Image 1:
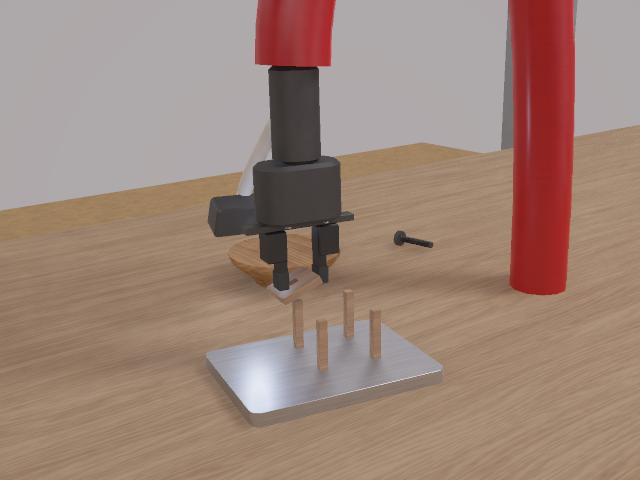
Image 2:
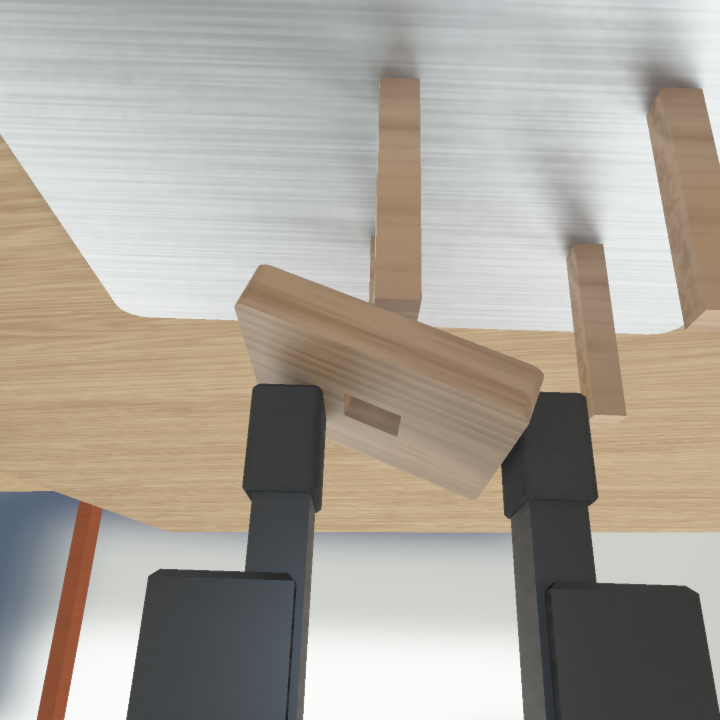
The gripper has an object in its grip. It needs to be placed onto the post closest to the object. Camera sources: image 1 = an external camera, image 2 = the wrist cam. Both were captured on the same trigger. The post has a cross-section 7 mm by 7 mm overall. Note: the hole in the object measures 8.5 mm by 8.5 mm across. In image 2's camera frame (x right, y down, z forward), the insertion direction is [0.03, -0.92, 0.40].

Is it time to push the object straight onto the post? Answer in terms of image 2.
No. Swing the object's rear end 22 degrees right and 4 degrees away from the camera, pivoting on its leading end. Move the object 1 mm right and 1 mm away from the camera. Then guide it straight on.
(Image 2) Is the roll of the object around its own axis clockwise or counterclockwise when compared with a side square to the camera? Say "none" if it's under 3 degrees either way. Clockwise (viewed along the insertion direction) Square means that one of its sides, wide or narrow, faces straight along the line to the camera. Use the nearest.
counterclockwise
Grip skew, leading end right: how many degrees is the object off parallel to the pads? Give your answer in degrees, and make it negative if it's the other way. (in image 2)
22
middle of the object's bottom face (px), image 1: (295, 288)
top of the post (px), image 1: (297, 300)
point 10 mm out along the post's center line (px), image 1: (297, 289)
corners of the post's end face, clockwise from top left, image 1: (292, 299), (299, 298), (302, 301), (295, 302)
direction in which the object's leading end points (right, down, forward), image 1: [0.37, 0.85, 0.38]
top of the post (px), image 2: (396, 309)
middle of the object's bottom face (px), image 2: (388, 377)
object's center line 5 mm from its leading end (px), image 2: (375, 406)
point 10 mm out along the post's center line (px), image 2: (396, 370)
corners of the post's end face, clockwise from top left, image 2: (374, 298), (421, 299), (417, 320), (373, 319)
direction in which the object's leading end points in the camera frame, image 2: [0.40, -0.82, 0.41]
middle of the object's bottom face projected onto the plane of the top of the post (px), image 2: (389, 308)
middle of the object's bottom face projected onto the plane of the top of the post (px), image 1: (296, 300)
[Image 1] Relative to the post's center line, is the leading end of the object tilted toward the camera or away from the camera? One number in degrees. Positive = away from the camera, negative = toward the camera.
6
